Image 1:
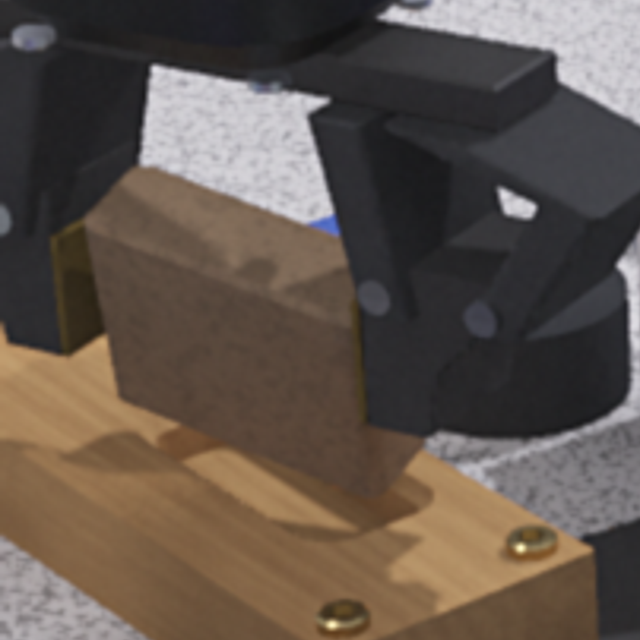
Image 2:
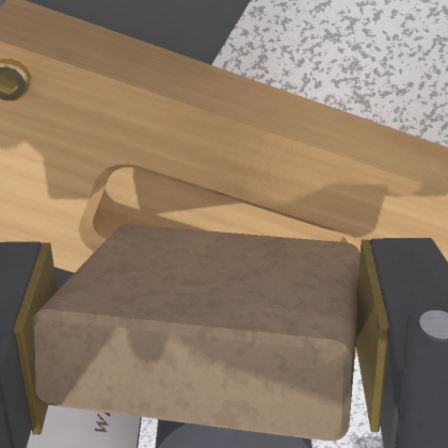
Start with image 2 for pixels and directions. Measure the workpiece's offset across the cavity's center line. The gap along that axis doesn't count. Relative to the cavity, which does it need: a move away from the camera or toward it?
toward
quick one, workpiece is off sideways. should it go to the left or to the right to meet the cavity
to the left
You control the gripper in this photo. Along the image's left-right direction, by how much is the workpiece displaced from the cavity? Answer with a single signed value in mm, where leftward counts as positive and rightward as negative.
-2.3 mm
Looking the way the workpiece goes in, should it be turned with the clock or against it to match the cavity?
With it
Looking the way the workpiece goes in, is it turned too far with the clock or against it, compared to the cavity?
Against it
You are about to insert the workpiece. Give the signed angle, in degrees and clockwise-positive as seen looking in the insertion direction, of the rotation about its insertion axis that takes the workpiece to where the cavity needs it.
+22°
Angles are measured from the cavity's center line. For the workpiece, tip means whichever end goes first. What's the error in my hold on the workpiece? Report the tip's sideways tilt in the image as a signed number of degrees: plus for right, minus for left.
11°
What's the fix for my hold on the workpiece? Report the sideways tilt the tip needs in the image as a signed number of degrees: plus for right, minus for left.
-11°
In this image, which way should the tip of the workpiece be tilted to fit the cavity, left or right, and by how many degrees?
Left, 11 degrees
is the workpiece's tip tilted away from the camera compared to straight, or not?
yes
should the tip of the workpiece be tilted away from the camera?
no
